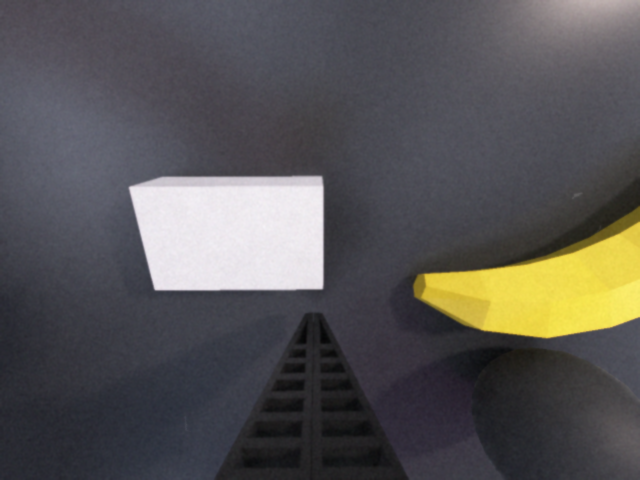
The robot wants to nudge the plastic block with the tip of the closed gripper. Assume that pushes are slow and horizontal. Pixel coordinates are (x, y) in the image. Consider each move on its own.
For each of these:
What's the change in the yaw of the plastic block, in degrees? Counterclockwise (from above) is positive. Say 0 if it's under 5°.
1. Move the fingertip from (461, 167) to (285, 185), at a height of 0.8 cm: 9
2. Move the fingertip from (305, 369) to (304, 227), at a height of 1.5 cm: 35
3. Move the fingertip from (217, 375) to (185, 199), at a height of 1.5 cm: -48
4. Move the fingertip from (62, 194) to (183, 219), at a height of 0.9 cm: 0
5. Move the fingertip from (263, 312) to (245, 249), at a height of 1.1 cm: 0
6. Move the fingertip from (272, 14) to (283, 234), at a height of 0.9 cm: -32
